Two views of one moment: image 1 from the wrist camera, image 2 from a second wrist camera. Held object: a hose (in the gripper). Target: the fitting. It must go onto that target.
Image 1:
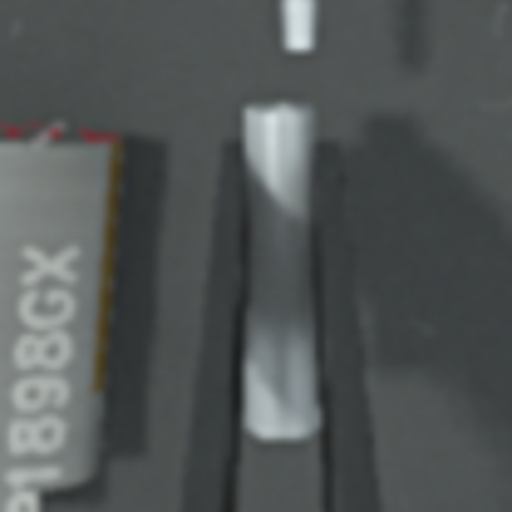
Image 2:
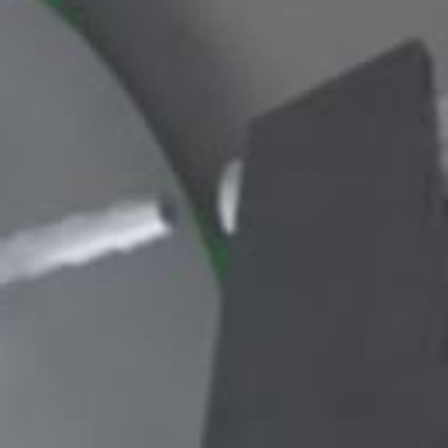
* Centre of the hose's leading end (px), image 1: (279, 108)
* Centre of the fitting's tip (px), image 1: (299, 48)
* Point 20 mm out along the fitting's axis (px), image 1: (299, 208)
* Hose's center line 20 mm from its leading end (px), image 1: (280, 269)
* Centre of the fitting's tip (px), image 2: (168, 211)
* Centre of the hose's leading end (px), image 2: (243, 204)
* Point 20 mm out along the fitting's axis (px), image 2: (325, 163)
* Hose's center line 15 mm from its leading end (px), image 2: (361, 170)
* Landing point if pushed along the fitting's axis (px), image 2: (185, 222)
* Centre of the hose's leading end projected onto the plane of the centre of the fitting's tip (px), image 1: (279, 47)
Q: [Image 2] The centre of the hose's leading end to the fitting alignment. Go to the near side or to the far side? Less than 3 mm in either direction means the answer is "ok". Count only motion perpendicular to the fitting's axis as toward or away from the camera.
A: ok
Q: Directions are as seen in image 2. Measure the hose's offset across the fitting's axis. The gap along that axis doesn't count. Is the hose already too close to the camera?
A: No
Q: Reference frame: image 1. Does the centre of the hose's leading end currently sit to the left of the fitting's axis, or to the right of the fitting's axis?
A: Left
